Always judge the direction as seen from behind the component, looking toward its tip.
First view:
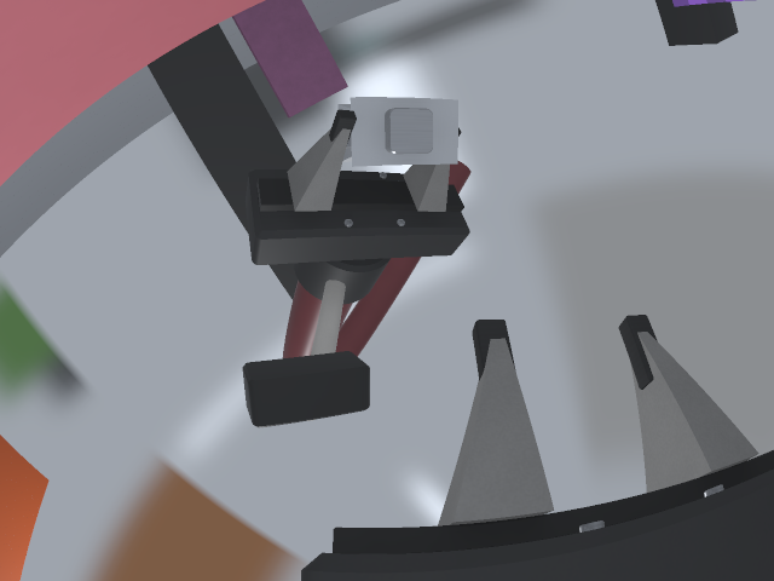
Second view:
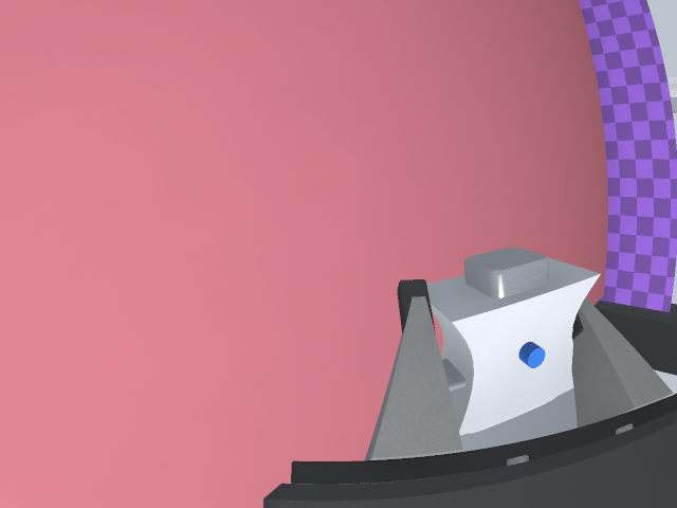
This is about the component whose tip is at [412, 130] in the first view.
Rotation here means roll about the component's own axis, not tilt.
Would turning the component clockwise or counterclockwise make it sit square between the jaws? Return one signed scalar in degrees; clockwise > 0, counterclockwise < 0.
-5.9

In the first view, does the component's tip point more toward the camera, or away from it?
toward

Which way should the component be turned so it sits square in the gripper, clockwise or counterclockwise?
counterclockwise
